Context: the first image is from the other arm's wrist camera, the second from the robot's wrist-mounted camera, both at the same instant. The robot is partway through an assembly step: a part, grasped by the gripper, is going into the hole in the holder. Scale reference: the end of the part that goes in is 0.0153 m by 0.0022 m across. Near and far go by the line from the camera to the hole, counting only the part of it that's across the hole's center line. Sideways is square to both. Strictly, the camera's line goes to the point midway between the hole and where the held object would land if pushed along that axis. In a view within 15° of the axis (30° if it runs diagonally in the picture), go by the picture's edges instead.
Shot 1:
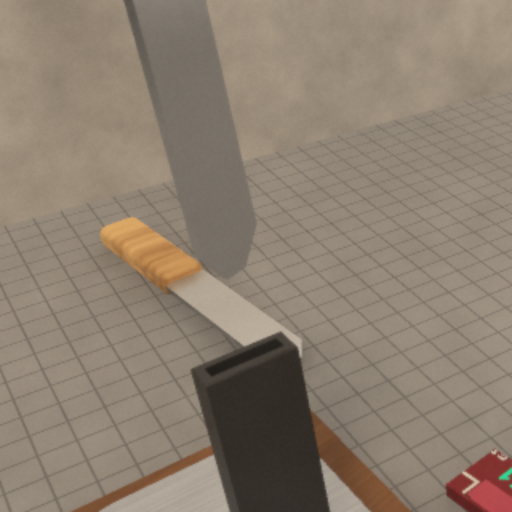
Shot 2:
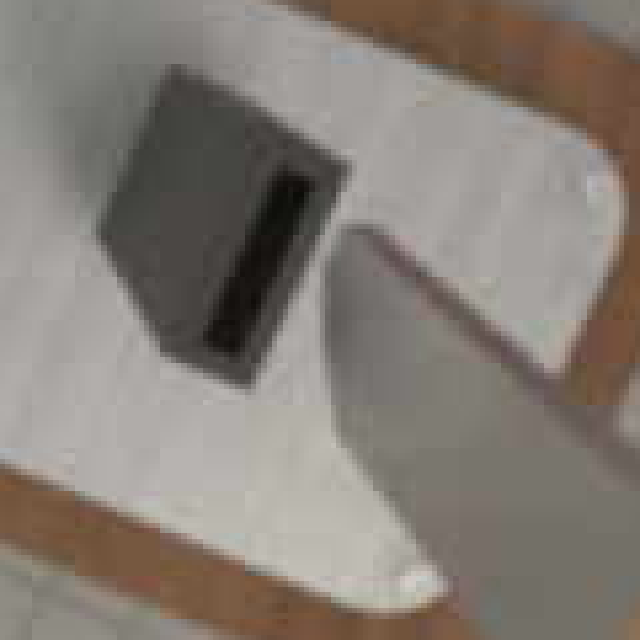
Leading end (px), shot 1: (235, 272)
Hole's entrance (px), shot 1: (244, 356)
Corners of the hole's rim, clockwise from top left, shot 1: (204, 368), (276, 338), (284, 345), (211, 376)
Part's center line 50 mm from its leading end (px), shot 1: (176, 39)
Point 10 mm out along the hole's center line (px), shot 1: (236, 319)
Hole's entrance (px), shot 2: (258, 263)
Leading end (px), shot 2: (329, 302)
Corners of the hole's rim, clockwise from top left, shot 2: (278, 164), (319, 181), (238, 361), (198, 344)
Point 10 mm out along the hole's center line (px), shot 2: (280, 286)
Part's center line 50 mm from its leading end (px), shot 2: (536, 529)
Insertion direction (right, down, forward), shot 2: [0.01, -0.12, 0.99]
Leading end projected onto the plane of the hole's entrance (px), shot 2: (276, 249)
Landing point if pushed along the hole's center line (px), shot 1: (253, 355)
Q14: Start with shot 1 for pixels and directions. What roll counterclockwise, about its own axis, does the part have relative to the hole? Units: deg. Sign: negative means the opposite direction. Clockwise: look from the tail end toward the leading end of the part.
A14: 23
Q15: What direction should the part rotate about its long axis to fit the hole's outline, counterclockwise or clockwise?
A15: Clockwise
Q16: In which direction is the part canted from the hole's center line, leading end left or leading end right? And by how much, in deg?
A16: Right, 1 deg
